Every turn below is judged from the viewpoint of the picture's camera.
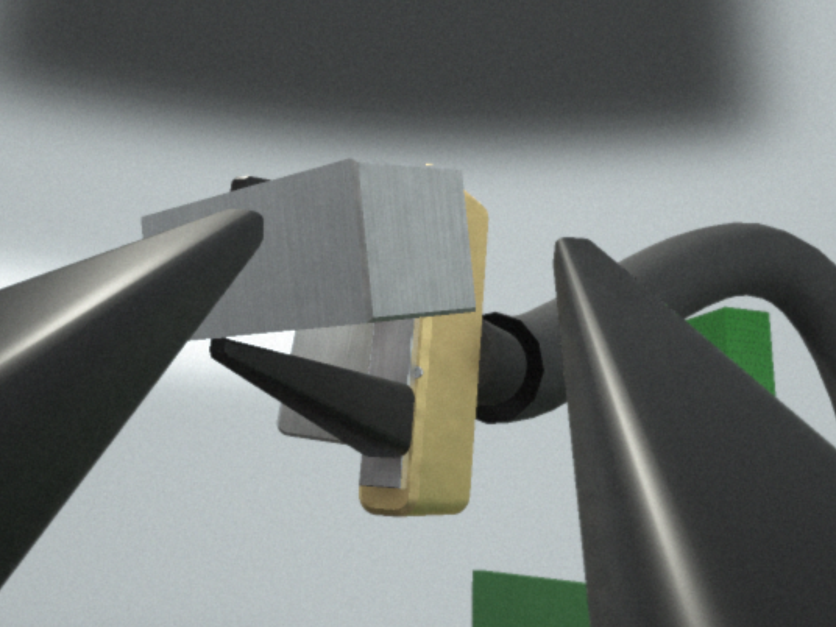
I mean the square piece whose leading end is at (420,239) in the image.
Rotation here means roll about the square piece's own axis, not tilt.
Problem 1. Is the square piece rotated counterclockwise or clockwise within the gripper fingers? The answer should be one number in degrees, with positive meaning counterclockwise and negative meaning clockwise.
14
